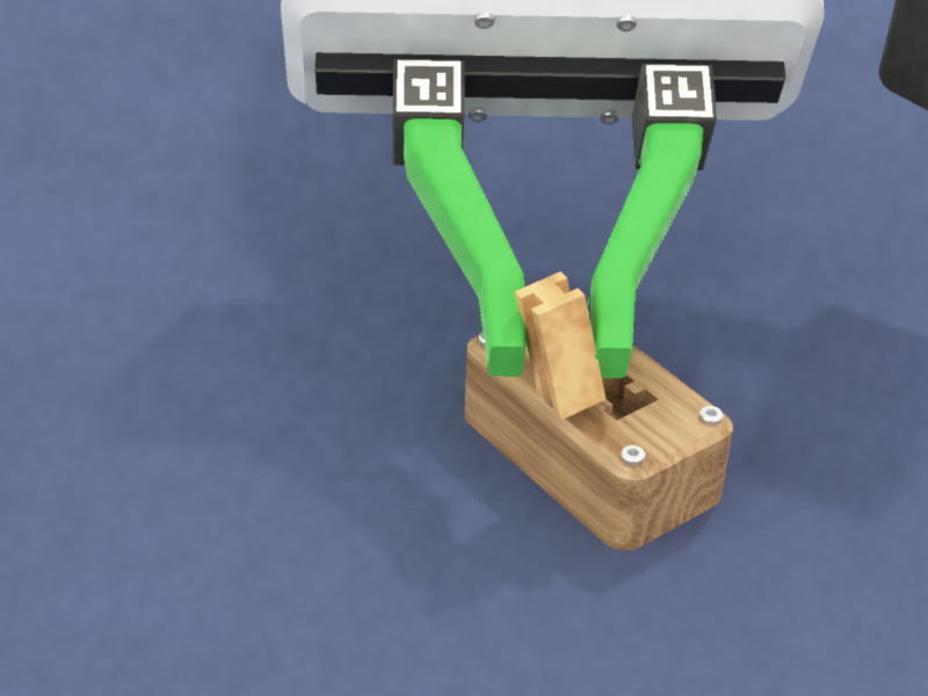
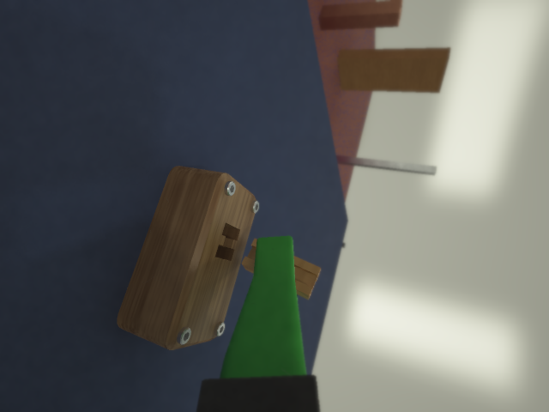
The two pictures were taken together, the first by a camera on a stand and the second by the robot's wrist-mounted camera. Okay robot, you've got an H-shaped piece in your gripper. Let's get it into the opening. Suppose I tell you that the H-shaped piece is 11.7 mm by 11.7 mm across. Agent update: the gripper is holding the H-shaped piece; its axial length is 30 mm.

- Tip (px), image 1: (571, 397)
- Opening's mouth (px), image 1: (618, 395)
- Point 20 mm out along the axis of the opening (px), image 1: (626, 327)
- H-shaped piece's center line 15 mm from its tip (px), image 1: (560, 345)
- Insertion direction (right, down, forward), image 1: [-0.03, 0.79, 0.61]
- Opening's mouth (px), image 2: (228, 242)
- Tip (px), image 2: (250, 254)
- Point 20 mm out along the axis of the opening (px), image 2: (275, 254)
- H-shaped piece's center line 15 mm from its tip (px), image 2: (281, 269)
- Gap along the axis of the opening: 4 mm
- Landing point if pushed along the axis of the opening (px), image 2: (241, 252)
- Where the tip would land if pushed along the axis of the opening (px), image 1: (570, 411)

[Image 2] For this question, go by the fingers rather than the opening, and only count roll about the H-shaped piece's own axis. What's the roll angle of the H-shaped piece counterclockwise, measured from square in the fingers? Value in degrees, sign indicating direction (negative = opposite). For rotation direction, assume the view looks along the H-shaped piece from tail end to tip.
+24

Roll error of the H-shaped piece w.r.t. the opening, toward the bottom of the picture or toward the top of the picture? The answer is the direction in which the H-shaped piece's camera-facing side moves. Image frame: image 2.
Up

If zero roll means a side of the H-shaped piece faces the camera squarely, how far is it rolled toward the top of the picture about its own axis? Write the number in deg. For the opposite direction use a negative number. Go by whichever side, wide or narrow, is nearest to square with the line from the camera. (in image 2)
+11

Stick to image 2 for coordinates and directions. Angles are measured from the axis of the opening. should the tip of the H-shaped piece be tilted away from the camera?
yes

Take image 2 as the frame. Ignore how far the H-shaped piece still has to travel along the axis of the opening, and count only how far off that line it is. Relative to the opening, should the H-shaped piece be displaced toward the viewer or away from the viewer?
Toward the viewer

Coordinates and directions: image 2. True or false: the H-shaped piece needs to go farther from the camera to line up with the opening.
False

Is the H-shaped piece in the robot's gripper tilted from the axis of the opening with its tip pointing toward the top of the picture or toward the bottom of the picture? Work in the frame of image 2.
Up

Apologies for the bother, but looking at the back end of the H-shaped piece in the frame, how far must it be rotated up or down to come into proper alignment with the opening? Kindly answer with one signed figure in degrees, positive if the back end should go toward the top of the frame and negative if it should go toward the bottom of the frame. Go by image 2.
+10°

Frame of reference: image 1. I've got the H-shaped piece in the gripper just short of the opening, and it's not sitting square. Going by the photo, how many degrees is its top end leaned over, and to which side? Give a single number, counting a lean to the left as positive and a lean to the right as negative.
14°
